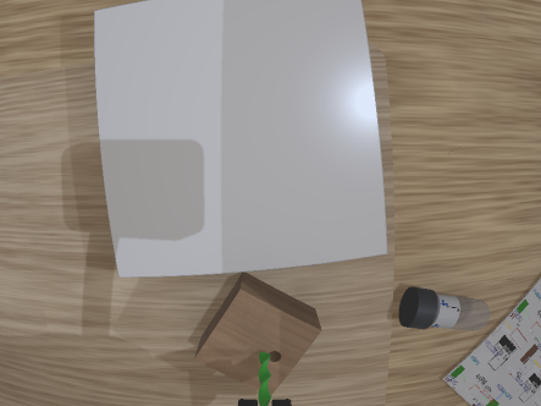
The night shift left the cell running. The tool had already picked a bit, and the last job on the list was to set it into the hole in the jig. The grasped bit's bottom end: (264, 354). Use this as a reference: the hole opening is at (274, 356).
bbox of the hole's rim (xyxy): [267, 351, 281, 362]
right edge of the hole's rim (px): (281, 356)
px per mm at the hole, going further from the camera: 1.8
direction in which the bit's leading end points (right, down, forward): [0.00, -0.12, 0.99]
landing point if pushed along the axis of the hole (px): (264, 351)
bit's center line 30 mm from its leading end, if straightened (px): (264, 394)
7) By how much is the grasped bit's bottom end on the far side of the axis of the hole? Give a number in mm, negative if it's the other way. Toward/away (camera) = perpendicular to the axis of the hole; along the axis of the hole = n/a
-3
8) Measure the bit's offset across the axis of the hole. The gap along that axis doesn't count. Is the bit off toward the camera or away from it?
toward
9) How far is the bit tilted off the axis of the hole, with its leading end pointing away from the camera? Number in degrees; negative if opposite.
-6.6
